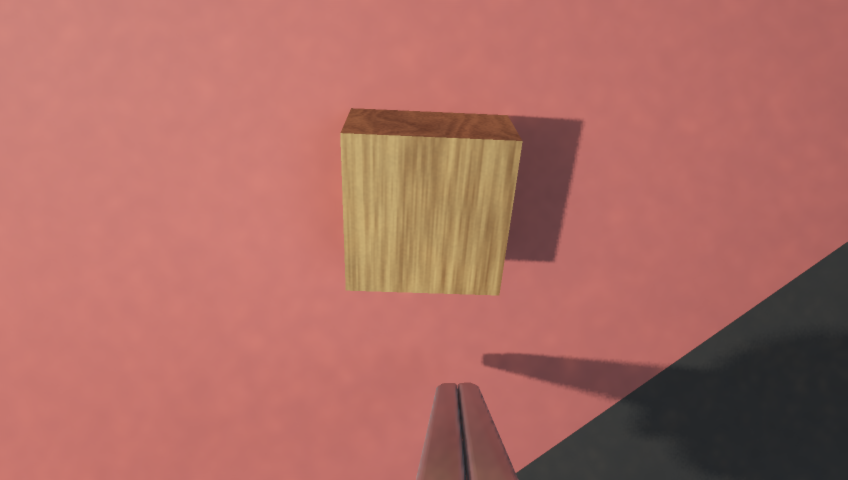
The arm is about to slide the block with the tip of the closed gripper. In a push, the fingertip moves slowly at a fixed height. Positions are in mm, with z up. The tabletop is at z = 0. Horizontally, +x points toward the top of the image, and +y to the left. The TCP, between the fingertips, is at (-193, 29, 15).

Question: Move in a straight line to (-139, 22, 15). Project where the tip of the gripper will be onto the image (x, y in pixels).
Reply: (490, 222)

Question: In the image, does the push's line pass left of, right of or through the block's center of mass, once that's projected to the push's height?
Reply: Right of it

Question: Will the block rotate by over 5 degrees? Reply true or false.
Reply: true
